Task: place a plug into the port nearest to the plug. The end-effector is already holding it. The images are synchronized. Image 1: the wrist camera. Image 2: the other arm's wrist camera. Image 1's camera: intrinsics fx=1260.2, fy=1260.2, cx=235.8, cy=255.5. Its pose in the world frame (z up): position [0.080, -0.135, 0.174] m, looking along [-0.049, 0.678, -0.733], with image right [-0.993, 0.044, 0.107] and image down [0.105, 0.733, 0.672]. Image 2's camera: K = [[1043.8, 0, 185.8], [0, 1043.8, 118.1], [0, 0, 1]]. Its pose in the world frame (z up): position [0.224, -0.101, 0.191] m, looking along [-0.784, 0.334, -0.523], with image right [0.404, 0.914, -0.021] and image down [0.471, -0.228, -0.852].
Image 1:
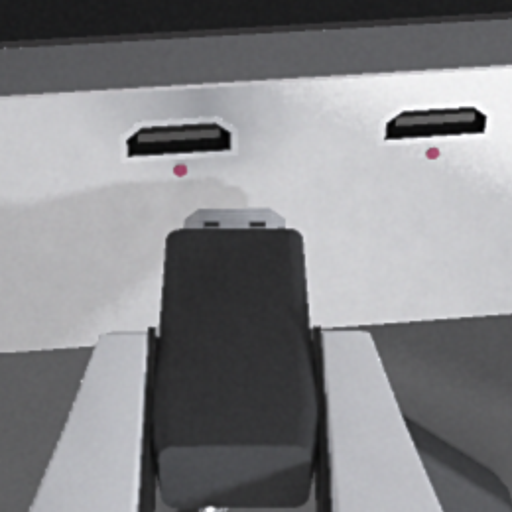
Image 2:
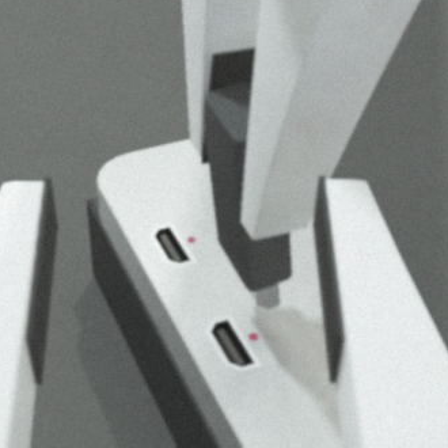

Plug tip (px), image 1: (234, 220)
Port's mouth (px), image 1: (179, 139)
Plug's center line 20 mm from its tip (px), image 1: (234, 309)
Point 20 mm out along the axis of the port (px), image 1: (190, 235)
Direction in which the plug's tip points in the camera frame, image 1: [0.00, -0.58, 0.82]
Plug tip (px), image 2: (256, 286)
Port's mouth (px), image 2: (230, 344)
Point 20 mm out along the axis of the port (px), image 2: (230, 270)
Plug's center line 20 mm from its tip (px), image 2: (251, 221)
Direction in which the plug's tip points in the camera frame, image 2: [0.10, 0.76, 0.64]
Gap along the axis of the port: 7 mm
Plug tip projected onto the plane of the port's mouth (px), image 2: (256, 312)
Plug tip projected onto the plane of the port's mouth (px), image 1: (229, 187)
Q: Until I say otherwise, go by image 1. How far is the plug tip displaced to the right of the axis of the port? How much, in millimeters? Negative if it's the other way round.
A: 6
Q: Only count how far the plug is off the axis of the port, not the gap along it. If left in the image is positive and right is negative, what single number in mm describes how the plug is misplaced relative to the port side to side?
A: -6 mm
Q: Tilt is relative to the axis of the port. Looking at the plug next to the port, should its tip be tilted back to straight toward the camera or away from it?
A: Its tip should be tilted back toward the camera.
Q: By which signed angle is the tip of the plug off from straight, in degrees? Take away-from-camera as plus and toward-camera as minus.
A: +8°
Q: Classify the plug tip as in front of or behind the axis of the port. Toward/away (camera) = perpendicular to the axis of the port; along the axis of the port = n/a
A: Behind
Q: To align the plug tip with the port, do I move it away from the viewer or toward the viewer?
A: Toward
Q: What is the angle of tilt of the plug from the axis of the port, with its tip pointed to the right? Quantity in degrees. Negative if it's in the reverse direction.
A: 5
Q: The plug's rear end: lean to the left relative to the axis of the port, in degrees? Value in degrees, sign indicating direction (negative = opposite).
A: 5
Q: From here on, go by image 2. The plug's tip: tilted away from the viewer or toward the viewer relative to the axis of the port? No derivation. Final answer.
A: Away
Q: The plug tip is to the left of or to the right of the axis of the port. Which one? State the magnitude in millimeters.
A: 6 mm right
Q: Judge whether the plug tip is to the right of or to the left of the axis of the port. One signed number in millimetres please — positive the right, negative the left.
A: 6
